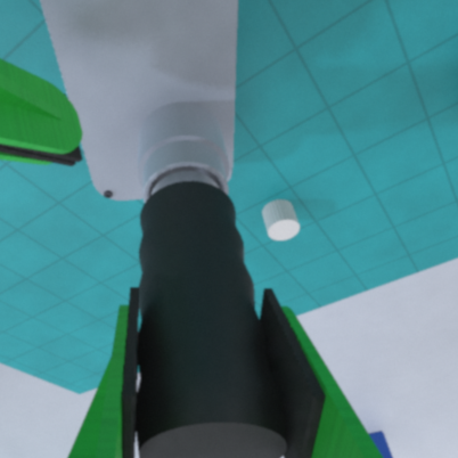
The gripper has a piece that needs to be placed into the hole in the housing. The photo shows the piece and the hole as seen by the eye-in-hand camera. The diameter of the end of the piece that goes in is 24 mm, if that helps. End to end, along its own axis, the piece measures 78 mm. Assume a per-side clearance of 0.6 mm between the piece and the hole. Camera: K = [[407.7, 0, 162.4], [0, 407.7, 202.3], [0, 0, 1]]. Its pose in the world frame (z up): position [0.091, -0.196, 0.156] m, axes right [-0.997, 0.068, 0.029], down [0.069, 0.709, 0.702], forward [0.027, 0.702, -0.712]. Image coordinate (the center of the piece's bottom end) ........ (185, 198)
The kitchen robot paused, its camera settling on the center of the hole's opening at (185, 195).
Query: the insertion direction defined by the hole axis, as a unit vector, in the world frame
[0.00, 0.00, -1.00]
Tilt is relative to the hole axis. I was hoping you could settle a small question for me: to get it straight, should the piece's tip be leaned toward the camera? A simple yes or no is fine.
Yes
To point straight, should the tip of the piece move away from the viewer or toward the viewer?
toward
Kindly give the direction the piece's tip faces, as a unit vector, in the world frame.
[0.00, 0.09, -1.00]
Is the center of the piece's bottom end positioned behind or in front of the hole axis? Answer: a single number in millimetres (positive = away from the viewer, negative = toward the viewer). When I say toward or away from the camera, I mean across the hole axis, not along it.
0.0
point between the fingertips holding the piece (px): (198, 326)
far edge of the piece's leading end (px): (188, 222)
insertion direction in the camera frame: [-0.03, -0.70, 0.71]
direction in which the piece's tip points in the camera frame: [-0.02, -0.63, 0.77]
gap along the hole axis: 1.1 mm
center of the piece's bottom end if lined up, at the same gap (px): (186, 198)
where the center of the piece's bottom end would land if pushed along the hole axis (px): (185, 195)
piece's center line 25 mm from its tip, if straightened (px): (191, 256)
